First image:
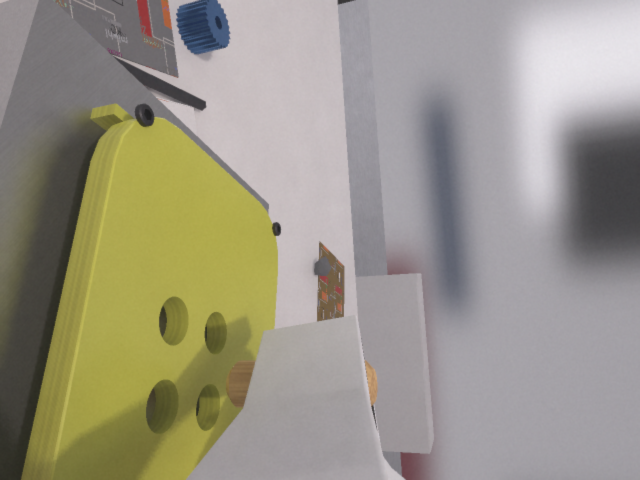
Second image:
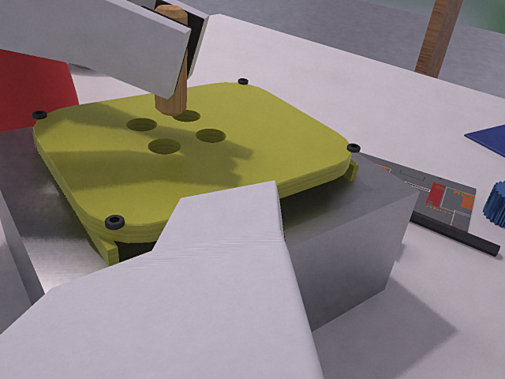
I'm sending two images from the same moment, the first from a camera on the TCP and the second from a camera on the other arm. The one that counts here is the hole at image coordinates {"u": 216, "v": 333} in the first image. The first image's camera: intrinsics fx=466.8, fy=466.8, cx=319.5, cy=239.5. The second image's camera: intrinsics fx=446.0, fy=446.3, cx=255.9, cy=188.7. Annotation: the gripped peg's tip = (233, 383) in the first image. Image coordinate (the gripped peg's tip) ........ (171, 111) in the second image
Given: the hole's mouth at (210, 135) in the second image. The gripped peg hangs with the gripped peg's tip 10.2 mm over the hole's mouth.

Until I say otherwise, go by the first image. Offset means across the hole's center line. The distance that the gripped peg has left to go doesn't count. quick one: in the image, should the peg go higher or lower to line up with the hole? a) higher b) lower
a

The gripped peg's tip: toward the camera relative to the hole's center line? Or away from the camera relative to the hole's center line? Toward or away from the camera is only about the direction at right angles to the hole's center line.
Toward

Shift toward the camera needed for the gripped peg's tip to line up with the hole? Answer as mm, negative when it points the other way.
-7.4

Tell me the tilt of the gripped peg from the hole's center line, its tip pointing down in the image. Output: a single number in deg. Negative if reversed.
0

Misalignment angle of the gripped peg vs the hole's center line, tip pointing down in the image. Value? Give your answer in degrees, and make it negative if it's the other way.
0

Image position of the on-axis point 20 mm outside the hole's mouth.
(281, 331)

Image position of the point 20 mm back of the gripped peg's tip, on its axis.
(306, 384)

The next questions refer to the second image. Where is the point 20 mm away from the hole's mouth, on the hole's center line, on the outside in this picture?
(212, 86)

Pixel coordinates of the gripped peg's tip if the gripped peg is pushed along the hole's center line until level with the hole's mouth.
(171, 136)

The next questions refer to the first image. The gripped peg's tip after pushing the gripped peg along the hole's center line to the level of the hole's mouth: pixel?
(198, 383)
